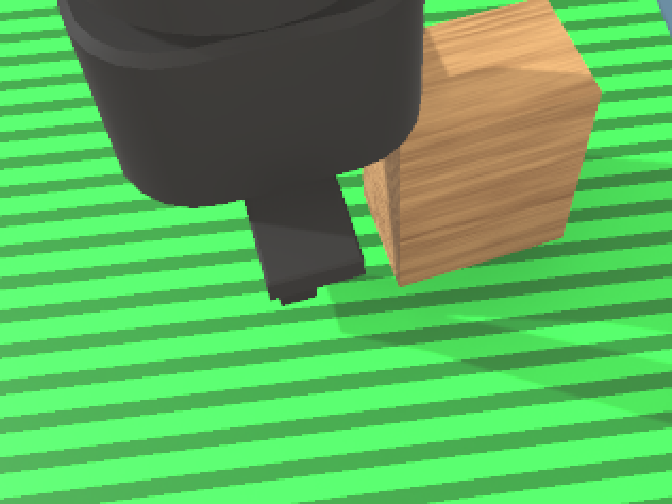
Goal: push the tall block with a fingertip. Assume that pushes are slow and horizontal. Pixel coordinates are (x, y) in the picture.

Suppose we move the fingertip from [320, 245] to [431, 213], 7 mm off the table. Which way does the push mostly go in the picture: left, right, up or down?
right

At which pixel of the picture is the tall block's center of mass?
[468, 149]

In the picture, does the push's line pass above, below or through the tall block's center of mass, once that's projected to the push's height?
Through it

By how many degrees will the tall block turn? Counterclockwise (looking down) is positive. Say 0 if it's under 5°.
0
